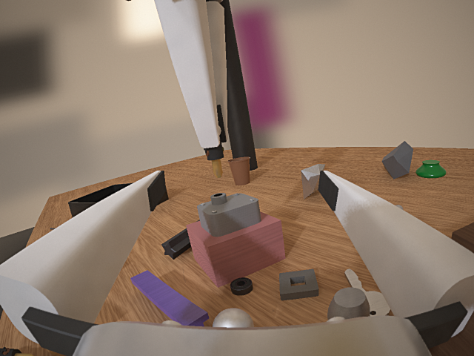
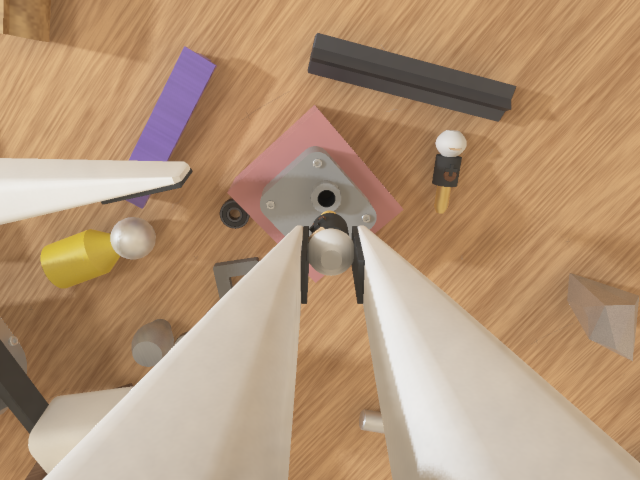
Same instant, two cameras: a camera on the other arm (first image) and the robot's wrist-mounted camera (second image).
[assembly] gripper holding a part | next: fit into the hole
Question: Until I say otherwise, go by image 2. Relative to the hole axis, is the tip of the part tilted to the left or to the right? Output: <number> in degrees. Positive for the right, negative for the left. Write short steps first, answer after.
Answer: Tip at (328, 217)
30 mm back along its center line: (330, 243)
If it were straight, that would be at (335, 240)
The difference has a component of 5.2 px to the left
At about 2.85 px/mm, that's 5.2 / 2.85 = 1.8 mm
Its back end leans asin(1.8 / 30) = 3° that way, so its tip points to the right
Final answer: 3
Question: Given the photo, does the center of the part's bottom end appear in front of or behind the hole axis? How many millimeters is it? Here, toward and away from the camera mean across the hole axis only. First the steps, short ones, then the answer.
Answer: Image 2: tip at (328, 217), hole at (326, 198)
Image 1: tip at (219, 177), hole at (218, 195)
Let g be the gap along the axis, d the offset away from image 2's camera, and s the offset to the right in image 2
s ≈ -1.1 mm
In image 2 it looks 7.5 mm out along the axis: 0.25 g + 0.97 d + 0.01 s = 7.5
In image 1 it looks 14.5 mm out along the axis: 0.97 g - 0.03 d + 0.25 s = 14.5
Solving: g = 15.3 mm, d = 3.8 mm
Final answer: behind, 3.8 mm
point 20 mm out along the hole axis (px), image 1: (213, 172)
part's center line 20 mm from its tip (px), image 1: (214, 153)
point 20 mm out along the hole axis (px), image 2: (330, 210)
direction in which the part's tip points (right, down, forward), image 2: [0.00, -0.35, 0.94]
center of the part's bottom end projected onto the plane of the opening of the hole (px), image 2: (326, 207)
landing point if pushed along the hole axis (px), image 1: (222, 194)
